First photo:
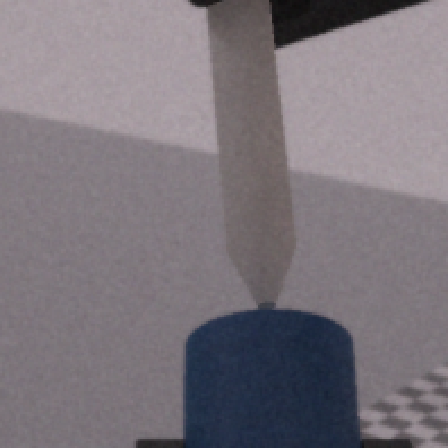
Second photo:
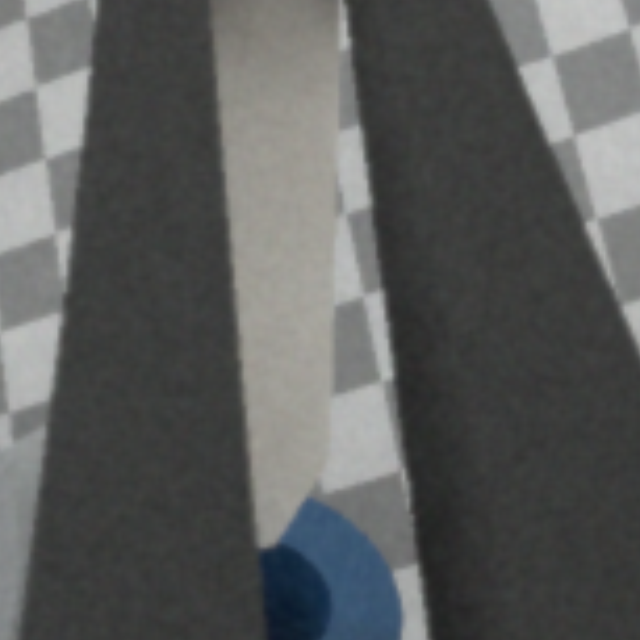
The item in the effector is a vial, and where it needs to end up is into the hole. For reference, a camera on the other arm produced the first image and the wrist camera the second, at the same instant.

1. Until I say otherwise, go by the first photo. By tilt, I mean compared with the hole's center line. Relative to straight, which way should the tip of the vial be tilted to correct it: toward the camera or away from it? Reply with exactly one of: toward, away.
toward

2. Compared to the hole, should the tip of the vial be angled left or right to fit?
Left.

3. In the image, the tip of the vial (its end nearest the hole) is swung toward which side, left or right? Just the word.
right

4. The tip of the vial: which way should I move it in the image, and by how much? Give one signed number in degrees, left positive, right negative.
3°
